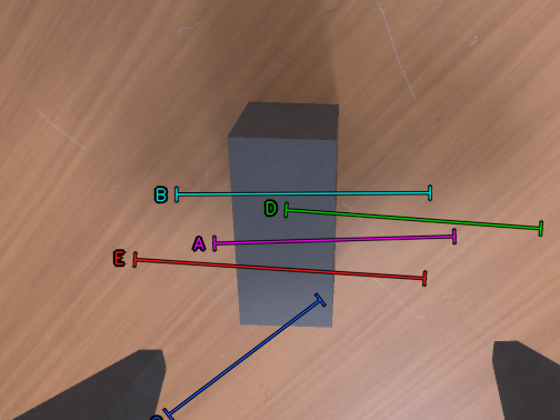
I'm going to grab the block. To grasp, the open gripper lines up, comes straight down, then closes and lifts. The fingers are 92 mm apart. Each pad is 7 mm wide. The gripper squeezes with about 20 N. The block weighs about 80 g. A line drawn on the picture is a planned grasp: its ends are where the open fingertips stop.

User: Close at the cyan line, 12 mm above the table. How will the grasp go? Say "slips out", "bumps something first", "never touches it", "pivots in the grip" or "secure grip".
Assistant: secure grip
